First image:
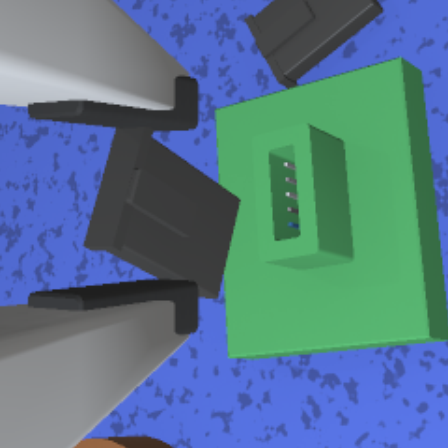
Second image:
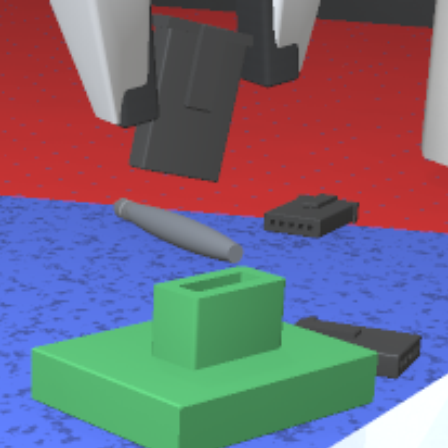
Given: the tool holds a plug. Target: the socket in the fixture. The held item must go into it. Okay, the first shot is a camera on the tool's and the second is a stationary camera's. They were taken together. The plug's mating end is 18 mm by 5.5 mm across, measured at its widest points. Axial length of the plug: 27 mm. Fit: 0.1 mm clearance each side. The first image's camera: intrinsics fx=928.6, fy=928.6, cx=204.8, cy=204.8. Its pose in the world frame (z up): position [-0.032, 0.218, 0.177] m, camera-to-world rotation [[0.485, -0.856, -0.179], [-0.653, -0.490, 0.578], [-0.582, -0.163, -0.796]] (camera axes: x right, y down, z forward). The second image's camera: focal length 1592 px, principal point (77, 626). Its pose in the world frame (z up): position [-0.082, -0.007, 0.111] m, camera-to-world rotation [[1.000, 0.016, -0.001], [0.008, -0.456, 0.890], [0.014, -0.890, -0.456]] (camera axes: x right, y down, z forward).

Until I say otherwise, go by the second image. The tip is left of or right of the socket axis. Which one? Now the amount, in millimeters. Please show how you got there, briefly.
Tip at (173, 174), socket at (220, 281)
Gap along the axis ≈ 22.7 mm
Pushed straight in, it lands at (168, 292)
Its miss has a component of 51.3 px left
Scale that way ≈ 5.0 px/mm
Offset = 51.3 / 5.0 = 10.3 mm
Final answer: 10.3 mm left
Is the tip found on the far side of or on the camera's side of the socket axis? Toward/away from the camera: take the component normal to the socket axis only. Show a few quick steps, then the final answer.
The second image: tip at (173, 174), socket at (220, 281)
The first image: tip at (217, 248), socket at (284, 192)
Let g be the gap along the axis, d the offset away from the second image's camera, and s the offset to the right in the second image
s ≈ -10.2 mm
In the second image it looks 19.6 mm out along the axis: 0.97 g + 0.26 d = 19.6
In the first image it looks 7.6 mm out along the axis: 0.54 g + 0.8 d - 0.25 s = 7.6
Solving: g = 22.6 mm, d = -8.9 mm
Final answer: camera's side
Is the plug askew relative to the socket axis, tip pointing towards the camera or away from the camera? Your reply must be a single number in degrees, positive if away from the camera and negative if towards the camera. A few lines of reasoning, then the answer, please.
If it were straight, the plug would be seen about 79° from end-on
It's seen about 87° from end-on
Its back end leans 87 - 79 = 8° away from the camera, so its tip points towards the camera
Final answer: -8
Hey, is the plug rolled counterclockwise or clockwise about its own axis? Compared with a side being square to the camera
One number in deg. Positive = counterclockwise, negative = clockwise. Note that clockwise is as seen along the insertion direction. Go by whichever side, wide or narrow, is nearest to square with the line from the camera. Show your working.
Across its tip, its midline runs from (134, 167) to (211, 180)
Square to the camera, that would run from (127, 164) to (219, 183)
So it's rolled about 34° counterclockwise
Final answer: 34
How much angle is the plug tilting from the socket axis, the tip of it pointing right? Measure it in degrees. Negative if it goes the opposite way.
-10
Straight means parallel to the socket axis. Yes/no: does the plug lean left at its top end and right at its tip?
no
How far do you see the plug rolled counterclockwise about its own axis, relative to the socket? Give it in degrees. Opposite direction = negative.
-10
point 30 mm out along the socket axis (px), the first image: (191, 161)
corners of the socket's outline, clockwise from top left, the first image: (268, 150), (293, 144), (300, 236), (274, 241)
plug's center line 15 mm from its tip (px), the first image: (164, 215)
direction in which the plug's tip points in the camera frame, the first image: [0.57, 0.38, 0.73]
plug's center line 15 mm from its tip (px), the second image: (190, 92)
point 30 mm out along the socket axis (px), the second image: (228, 128)
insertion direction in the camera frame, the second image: [-0.01, 0.89, 0.46]
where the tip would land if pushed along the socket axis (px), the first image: (286, 263)
